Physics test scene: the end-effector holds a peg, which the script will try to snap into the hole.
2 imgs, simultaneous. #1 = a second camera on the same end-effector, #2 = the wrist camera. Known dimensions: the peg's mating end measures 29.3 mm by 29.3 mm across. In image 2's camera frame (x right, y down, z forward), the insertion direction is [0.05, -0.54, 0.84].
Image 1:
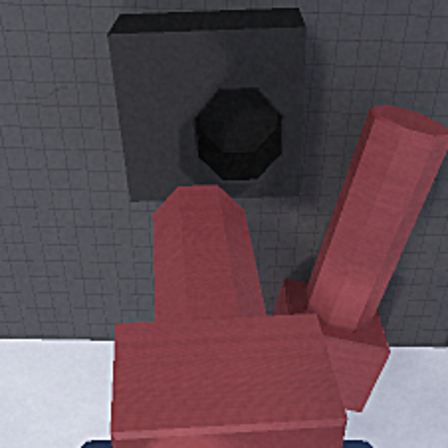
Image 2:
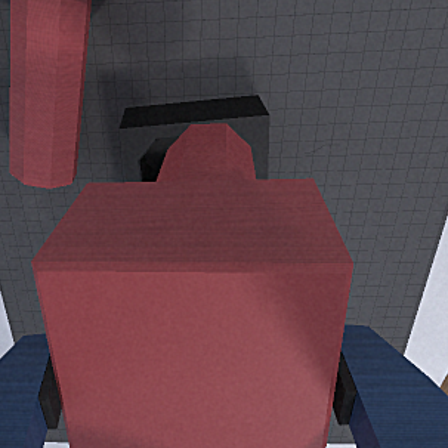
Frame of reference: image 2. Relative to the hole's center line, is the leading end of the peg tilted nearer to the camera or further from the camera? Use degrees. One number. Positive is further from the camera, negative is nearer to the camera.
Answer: 4.4
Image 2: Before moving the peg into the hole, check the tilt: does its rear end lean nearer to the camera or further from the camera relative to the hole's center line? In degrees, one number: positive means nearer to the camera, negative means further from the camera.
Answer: 4.4
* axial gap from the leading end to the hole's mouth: 35.5 mm
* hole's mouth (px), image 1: (239, 137)
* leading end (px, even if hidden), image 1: (199, 227)
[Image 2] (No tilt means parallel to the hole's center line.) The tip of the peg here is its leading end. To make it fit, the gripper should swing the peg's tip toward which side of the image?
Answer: Left
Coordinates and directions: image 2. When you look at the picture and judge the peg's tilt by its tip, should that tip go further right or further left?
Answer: The tip should go further left.
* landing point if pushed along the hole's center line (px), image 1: (202, 186)
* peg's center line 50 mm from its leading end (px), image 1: (209, 317)
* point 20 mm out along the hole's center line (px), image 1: (239, 158)
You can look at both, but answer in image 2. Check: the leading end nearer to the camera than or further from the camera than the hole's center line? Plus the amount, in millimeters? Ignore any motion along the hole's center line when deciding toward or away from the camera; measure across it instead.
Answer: nearer, 16.2 mm
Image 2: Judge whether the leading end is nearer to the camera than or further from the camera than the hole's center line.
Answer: nearer
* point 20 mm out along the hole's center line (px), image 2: (174, 190)
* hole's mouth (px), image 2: (174, 171)
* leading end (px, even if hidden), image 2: (208, 163)
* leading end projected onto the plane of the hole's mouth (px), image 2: (203, 132)
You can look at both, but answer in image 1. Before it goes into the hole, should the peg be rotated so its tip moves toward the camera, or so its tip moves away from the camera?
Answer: It should be rotated so its tip moves away from the camera.
